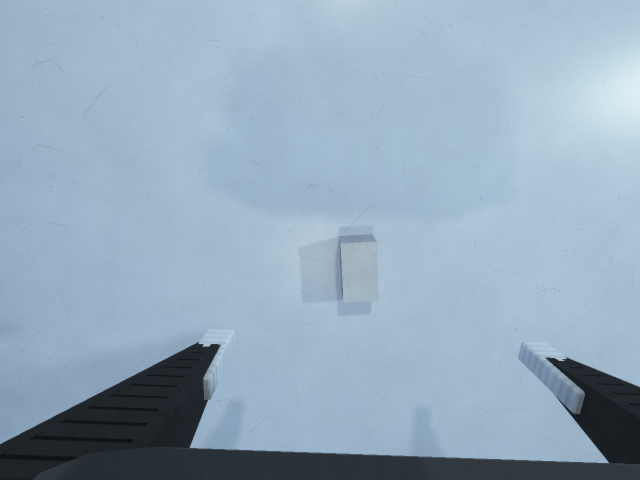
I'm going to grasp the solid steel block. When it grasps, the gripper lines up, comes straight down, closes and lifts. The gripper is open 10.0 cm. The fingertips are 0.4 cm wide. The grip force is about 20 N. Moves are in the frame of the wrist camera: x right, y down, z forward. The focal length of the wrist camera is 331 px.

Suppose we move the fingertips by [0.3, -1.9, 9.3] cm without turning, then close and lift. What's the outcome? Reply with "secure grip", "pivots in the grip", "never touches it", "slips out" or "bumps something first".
secure grip

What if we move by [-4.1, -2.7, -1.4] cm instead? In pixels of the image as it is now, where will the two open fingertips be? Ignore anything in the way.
[89, 265] and [413, 279]

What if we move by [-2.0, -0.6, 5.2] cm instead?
[221, 297] and [418, 305]
